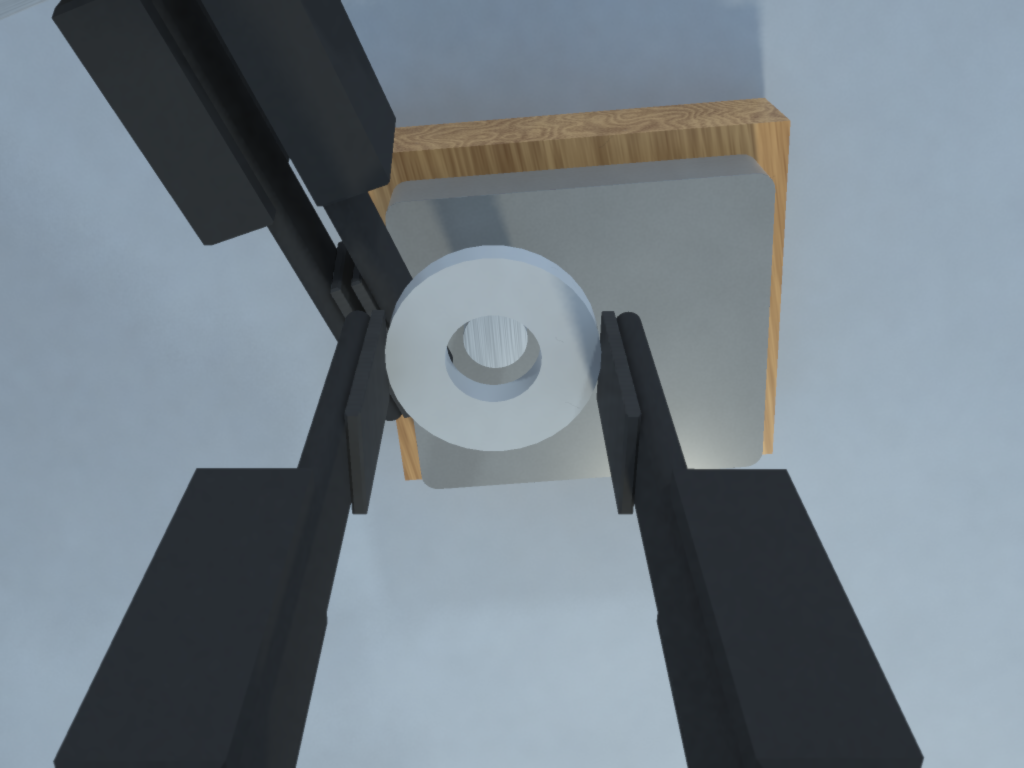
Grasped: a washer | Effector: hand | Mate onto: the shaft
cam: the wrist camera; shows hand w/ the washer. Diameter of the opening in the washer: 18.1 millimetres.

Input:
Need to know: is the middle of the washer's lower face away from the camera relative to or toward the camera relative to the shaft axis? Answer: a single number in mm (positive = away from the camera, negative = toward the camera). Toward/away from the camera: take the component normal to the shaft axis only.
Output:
-20.0
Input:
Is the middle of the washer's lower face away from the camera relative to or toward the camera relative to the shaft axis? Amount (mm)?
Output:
toward, 20.0 mm
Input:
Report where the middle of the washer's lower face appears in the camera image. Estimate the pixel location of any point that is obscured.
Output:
[493, 343]
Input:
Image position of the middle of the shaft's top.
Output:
[495, 339]
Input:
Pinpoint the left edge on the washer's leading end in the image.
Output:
[388, 343]
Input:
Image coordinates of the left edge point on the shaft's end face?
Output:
[463, 339]
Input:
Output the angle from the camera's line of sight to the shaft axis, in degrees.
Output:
25.3 deg
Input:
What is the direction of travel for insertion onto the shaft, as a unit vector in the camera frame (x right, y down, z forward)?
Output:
[-0.02, -0.47, 0.88]
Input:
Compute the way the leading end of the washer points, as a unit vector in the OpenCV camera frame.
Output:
[-0.01, -0.48, 0.88]
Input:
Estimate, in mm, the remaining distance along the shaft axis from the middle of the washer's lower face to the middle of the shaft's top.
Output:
44.4 mm
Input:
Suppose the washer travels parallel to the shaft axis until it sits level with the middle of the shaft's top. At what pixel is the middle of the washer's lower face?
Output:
[493, 260]
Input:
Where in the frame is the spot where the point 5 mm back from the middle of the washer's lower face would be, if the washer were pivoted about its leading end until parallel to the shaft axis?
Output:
[493, 355]
